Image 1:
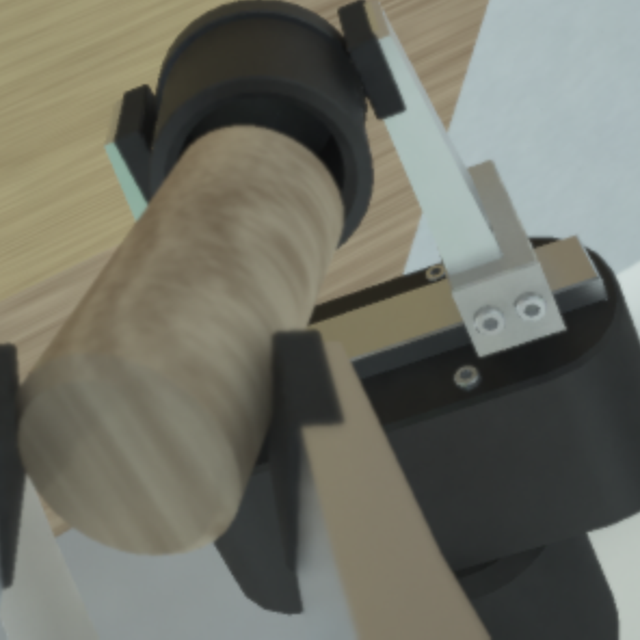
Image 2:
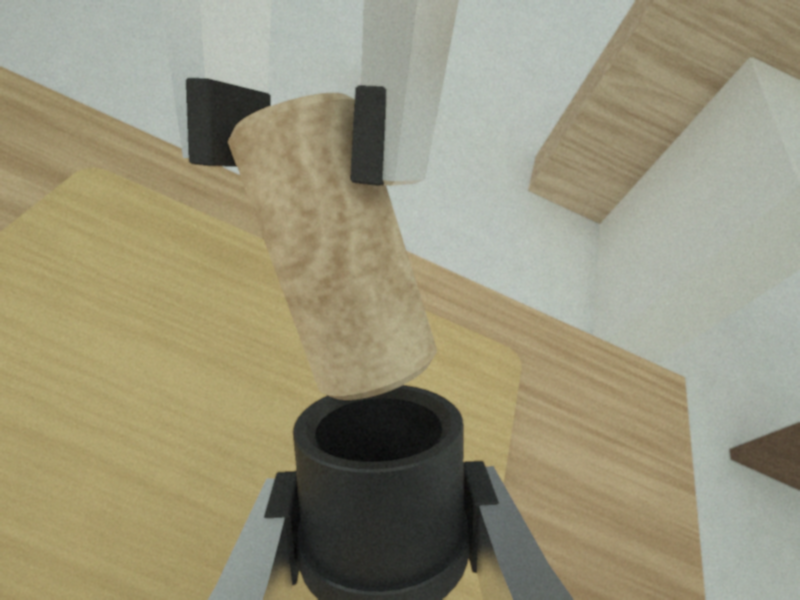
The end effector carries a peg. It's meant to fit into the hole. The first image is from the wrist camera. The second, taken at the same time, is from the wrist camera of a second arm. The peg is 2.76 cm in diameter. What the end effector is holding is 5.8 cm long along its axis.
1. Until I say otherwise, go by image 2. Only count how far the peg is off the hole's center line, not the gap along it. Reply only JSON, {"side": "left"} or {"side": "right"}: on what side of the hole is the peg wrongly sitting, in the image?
{"side": "right"}

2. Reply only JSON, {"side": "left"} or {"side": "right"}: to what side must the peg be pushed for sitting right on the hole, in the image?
{"side": "left"}

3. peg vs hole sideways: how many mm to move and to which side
0.8 mm, left

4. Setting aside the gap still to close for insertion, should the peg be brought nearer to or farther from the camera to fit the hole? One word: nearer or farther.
nearer

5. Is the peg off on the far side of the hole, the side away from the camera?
Yes

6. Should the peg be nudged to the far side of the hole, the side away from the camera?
No

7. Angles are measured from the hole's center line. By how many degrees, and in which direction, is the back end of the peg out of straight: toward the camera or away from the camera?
4.9°, away from the camera

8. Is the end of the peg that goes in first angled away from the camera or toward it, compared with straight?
toward

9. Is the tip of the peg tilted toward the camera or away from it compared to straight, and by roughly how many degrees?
Toward the camera, 4.9°

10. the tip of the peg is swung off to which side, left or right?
right
